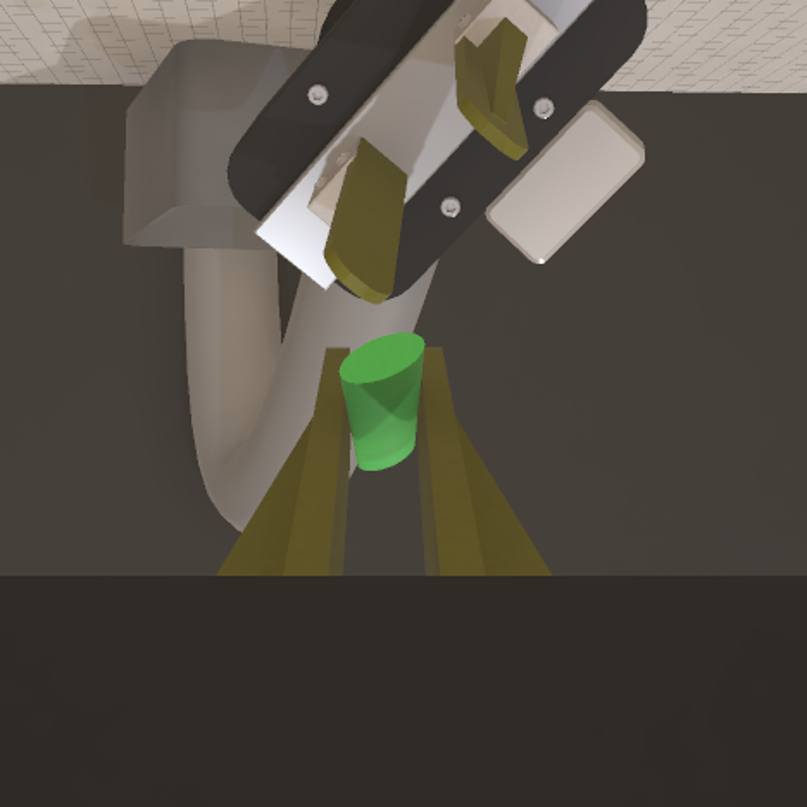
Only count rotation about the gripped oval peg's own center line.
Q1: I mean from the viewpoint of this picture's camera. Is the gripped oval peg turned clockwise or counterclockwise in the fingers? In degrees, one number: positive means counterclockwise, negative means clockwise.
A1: 23

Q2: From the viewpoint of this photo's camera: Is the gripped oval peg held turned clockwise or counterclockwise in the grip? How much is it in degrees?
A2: 23° counterclockwise
